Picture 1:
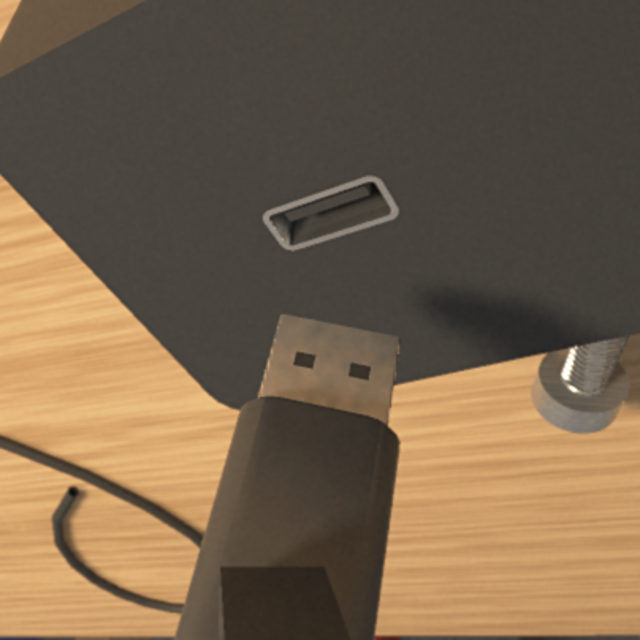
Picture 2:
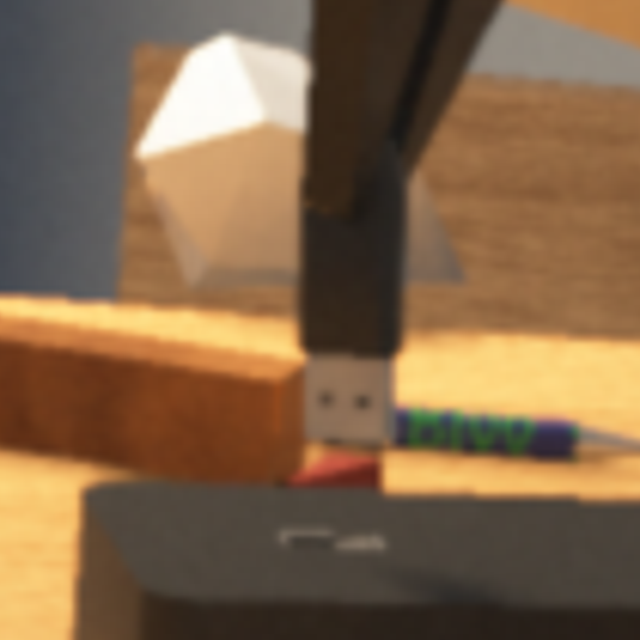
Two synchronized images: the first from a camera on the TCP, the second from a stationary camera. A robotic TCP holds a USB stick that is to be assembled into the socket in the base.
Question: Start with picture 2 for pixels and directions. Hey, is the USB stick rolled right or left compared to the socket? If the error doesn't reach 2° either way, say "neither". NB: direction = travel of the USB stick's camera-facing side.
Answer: Left
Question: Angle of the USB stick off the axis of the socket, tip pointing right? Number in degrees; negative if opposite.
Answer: 4
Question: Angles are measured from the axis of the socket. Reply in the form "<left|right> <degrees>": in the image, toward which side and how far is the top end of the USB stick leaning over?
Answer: left 4
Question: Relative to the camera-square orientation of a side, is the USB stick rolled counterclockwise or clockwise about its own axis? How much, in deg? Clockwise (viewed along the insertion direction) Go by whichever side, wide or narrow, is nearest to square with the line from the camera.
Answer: Hard to tell from this view: probably between 43° clockwise and 11° clockwise. A closer look or another angle would help.
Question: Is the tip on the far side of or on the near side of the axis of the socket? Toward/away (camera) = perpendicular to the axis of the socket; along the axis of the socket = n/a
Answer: Near side
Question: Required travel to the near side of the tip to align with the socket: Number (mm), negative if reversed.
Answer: -3
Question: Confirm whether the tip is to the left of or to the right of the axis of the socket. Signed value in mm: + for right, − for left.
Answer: 1
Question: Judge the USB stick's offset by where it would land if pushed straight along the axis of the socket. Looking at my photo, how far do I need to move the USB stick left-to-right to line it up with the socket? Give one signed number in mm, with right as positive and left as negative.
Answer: -1 mm
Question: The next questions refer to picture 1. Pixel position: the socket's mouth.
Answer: (329, 214)
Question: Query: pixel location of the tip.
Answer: (337, 338)
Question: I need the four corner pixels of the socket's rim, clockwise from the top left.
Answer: (266, 216), (373, 179), (394, 213), (289, 247)
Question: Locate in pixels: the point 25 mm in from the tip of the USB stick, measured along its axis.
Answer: (292, 553)
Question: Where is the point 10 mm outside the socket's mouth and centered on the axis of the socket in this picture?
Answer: (322, 281)
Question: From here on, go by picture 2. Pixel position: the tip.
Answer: (349, 440)
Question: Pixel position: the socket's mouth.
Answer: (331, 541)
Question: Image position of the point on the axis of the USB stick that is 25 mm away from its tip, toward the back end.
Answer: (352, 259)
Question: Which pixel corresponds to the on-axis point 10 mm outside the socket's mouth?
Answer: (337, 471)
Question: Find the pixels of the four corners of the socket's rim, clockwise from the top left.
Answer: (282, 535), (372, 537), (380, 547), (290, 545)
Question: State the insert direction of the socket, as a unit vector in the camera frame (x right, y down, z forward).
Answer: [-0.12, 0.96, 0.26]
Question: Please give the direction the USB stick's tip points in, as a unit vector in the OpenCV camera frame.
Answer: [-0.04, 0.98, 0.18]
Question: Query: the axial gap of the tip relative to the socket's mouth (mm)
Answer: 15 mm
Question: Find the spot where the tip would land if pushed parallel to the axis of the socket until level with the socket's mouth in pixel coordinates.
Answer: (340, 547)
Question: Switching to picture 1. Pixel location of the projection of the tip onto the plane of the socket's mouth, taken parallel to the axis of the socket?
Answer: (346, 232)
